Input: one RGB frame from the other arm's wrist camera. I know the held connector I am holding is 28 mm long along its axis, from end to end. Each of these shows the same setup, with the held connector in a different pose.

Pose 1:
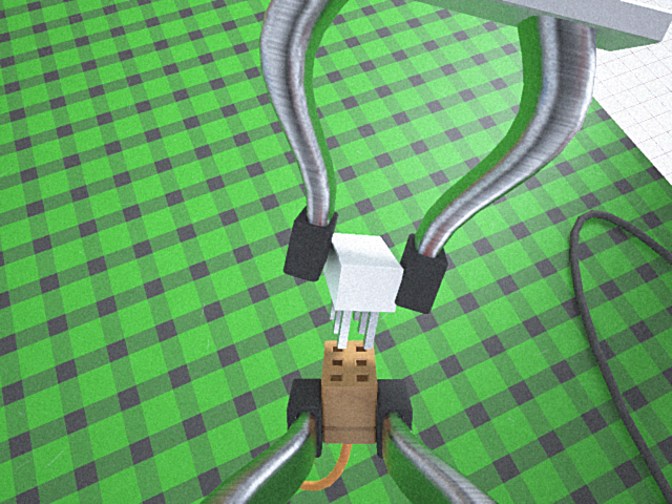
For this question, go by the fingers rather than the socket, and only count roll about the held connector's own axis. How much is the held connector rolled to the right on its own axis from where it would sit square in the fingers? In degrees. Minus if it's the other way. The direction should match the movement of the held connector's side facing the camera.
17

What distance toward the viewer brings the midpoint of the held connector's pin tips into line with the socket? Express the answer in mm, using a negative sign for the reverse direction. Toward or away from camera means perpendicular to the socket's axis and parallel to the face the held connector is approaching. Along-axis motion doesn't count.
-1.9

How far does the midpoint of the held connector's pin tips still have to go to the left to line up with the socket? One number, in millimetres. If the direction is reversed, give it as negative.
0.1

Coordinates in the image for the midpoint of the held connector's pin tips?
(349, 331)

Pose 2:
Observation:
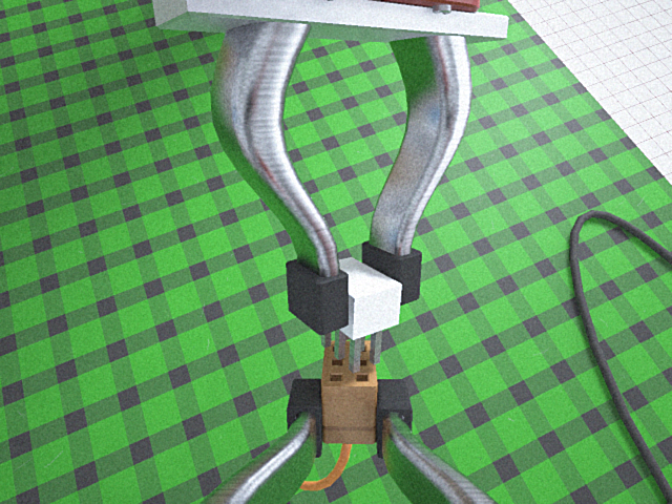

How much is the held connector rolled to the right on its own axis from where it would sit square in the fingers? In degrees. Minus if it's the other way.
-1

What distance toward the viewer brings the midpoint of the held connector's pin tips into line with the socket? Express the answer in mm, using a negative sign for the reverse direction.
0.0

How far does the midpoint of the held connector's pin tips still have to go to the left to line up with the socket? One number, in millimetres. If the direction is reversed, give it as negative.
0.1

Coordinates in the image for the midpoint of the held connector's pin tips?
(349, 353)

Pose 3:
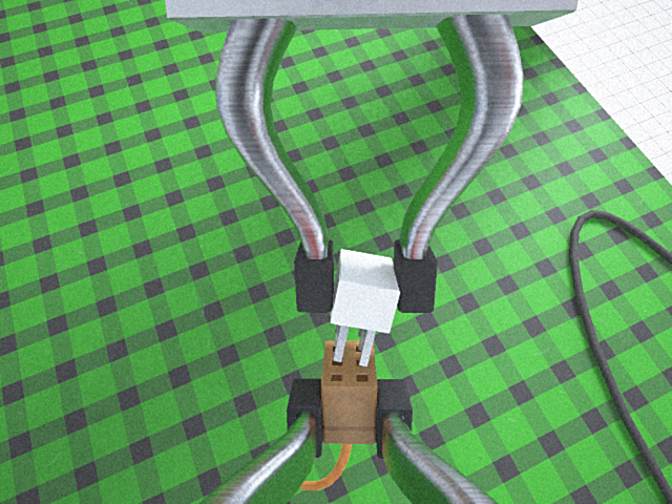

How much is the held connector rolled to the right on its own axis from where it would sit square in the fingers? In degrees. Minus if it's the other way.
0

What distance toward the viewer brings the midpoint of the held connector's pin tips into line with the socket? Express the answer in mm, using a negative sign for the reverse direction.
-0.2

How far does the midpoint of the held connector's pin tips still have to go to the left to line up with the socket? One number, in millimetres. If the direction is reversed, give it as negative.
0.3

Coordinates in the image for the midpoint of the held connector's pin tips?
(350, 346)

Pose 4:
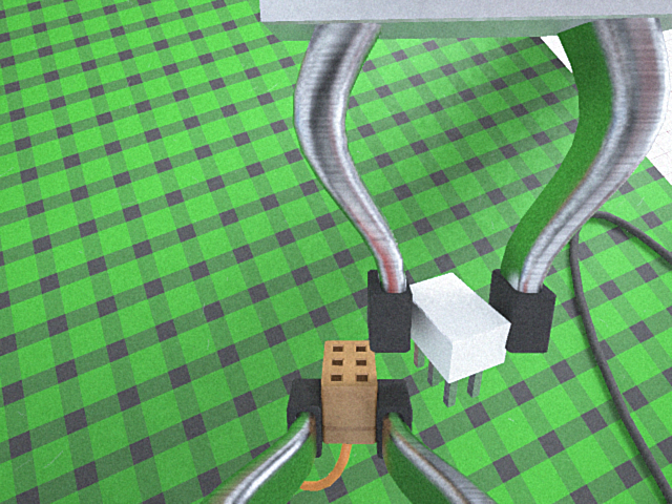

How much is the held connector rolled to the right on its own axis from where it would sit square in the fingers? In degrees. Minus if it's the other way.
23

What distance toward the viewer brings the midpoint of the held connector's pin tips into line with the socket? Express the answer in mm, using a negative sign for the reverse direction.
-8.9

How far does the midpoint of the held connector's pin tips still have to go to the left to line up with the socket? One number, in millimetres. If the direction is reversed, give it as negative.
29.7

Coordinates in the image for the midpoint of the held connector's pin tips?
(444, 378)

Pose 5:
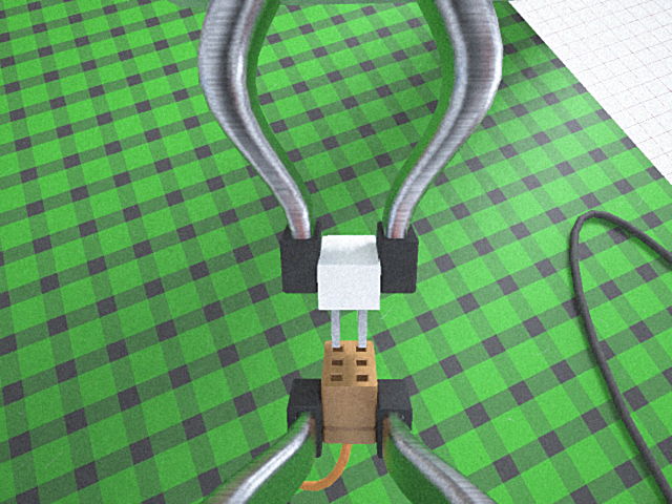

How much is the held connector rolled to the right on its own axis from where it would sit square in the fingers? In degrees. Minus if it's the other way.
0

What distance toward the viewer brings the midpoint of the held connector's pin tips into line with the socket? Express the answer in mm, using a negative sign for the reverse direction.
0.0

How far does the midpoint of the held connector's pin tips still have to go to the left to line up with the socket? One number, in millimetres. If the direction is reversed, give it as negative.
0.0

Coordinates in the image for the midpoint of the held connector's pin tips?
(349, 331)

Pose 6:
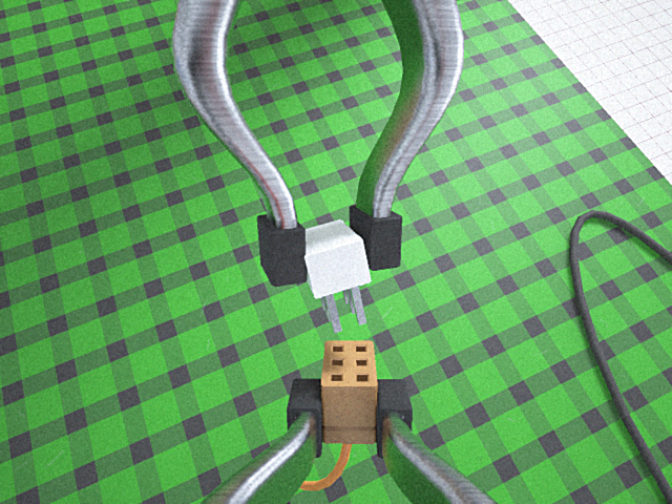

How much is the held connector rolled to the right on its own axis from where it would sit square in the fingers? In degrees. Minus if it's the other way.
-7

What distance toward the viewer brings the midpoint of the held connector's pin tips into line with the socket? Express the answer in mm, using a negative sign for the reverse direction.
4.5

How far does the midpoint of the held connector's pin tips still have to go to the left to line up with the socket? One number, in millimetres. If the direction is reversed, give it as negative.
-1.8

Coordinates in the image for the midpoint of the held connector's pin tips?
(343, 315)

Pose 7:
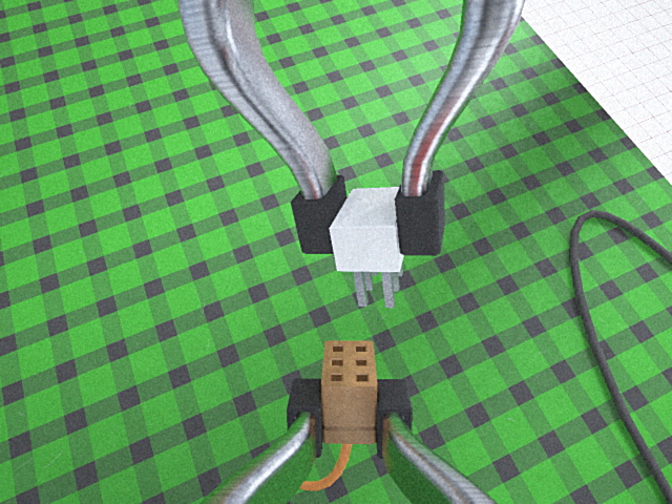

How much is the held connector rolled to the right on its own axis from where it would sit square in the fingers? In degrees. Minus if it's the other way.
1

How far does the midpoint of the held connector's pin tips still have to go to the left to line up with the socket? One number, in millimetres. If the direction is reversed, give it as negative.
10.1

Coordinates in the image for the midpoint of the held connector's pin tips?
(381, 288)

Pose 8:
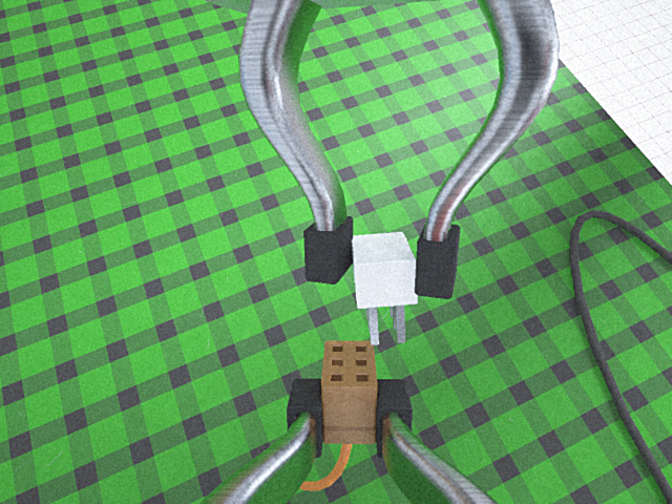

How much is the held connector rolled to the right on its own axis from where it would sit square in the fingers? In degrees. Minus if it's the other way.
19

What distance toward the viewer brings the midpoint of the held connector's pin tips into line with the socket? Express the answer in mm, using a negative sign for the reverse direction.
2.2

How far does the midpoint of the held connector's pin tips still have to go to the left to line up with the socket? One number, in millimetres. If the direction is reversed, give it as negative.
11.4

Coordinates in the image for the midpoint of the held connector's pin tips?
(384, 328)
